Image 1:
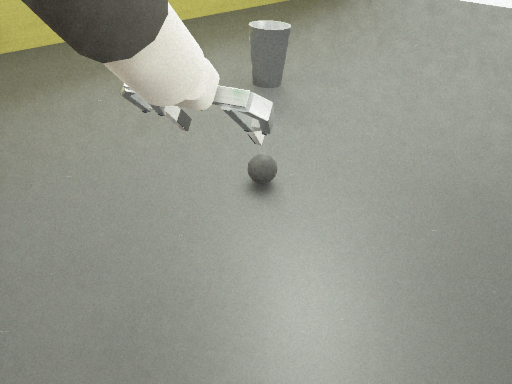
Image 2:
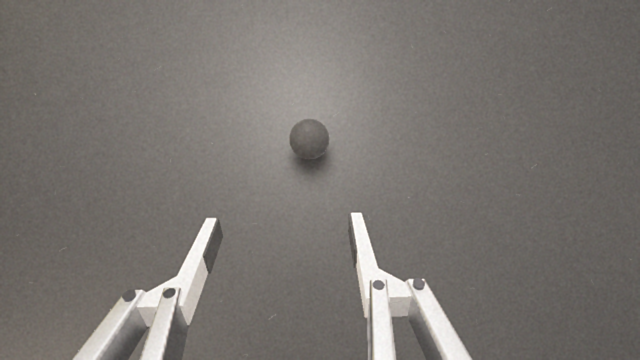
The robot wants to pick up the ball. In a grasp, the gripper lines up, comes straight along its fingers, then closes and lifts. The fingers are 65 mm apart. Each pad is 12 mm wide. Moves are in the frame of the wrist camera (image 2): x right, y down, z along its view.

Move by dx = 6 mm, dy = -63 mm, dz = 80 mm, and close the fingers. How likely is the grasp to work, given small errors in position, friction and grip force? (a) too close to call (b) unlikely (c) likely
a

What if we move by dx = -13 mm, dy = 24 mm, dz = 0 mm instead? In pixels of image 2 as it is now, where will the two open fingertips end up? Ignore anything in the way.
[196, 275] and [323, 270]

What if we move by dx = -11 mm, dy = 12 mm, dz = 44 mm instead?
[225, 235] and [325, 231]

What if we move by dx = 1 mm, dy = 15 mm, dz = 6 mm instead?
[227, 253] and [350, 248]

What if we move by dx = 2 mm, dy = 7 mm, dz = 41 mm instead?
[243, 229] and [345, 225]
